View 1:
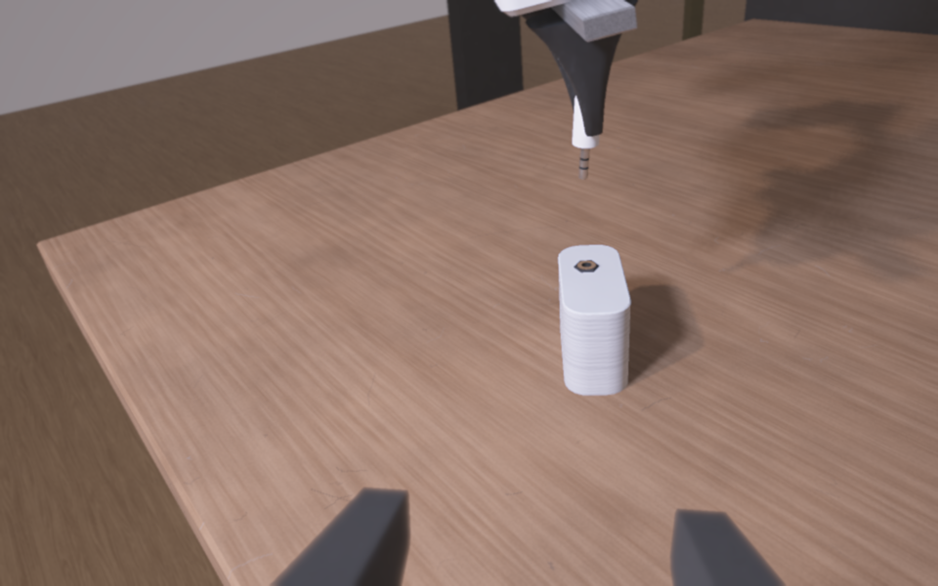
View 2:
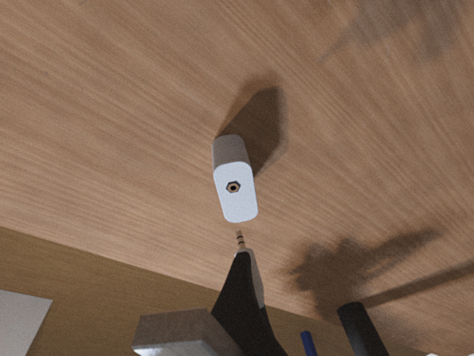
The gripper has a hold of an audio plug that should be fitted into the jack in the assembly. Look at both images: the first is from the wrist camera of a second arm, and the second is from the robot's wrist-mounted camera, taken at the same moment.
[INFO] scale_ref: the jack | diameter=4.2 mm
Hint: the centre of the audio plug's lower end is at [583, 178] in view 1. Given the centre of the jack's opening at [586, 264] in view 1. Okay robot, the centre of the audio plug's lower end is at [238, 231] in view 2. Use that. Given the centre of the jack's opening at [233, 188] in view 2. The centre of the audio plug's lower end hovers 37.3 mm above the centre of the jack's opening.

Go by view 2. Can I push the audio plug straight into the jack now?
Not yet. Tilt the audio plug's back end 4° left and 2° closer to the camera, pivoting on its tip. Move the audio plug 1 mm right. Then push it straight in.
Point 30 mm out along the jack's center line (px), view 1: [586, 196]
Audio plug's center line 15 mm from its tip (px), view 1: [585, 140]
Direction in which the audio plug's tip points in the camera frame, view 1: [0.02, 0.83, 0.55]
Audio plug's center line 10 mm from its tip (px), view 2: [242, 247]
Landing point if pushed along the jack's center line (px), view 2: [231, 188]
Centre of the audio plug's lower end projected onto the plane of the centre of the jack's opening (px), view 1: [583, 264]
